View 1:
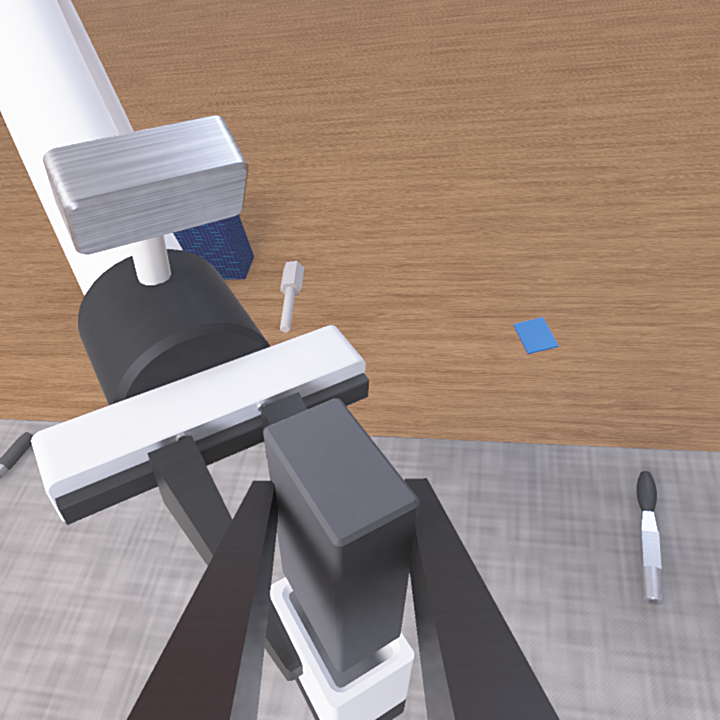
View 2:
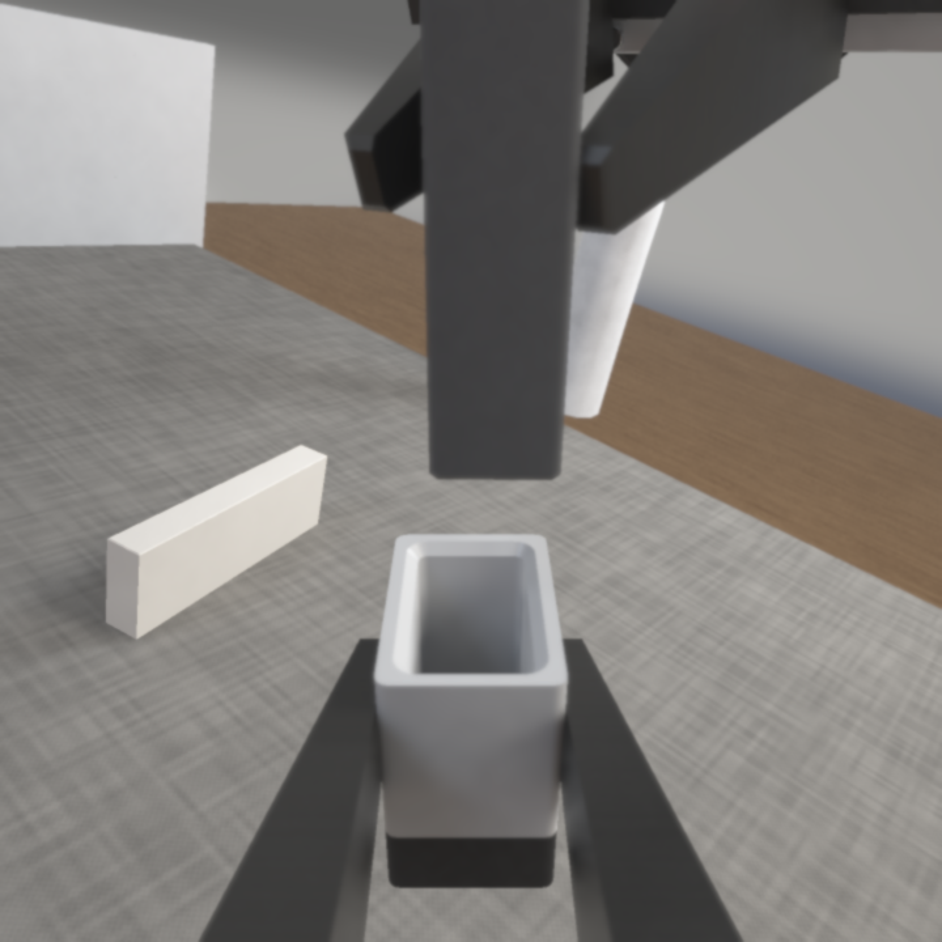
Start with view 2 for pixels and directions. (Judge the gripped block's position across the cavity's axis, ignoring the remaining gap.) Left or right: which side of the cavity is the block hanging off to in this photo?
right
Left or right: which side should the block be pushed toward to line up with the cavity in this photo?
left
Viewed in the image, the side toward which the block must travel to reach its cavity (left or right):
Left
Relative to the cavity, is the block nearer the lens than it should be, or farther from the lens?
Farther
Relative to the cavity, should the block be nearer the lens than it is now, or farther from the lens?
Nearer
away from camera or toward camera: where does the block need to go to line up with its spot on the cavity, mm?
toward camera, 6.6 mm
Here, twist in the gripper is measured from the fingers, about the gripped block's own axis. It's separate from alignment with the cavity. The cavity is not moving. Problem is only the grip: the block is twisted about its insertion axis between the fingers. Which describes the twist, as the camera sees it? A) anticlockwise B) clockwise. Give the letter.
A
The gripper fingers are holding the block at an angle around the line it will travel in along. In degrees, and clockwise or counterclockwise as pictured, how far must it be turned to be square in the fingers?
29 degrees, clockwise
